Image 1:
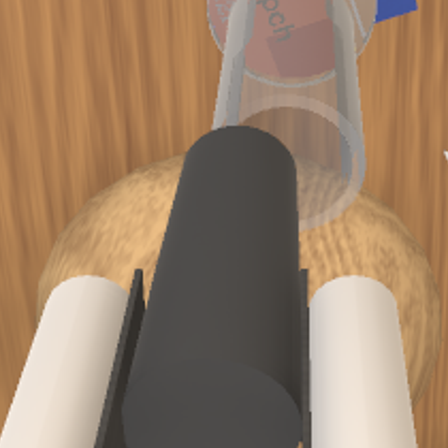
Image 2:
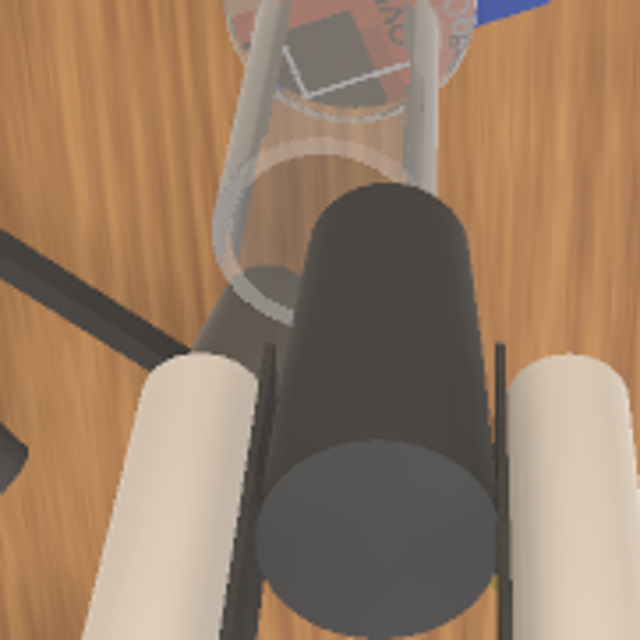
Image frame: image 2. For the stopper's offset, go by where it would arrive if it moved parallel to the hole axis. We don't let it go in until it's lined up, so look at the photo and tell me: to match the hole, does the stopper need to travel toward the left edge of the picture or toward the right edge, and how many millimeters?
Toward the left edge, 6.1 mm
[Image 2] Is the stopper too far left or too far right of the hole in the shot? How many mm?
Right, 6.1 mm
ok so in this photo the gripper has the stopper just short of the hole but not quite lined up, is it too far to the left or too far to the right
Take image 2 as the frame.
too far to the right
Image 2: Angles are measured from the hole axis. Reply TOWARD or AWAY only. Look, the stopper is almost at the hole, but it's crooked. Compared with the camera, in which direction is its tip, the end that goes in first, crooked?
AWAY
